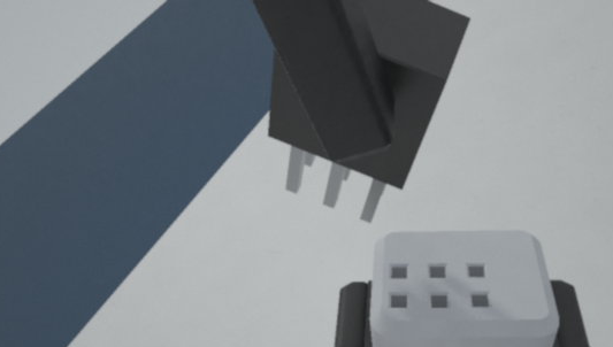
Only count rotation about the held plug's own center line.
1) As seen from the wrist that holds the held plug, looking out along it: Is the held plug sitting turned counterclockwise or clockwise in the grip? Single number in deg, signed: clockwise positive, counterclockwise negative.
12.5
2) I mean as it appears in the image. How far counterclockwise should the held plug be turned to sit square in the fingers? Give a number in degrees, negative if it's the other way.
12.5
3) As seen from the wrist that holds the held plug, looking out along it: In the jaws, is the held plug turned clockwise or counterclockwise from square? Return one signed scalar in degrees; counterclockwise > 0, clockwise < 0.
-12.5
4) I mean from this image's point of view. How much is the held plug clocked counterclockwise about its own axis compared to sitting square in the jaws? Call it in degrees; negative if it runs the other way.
-12.5
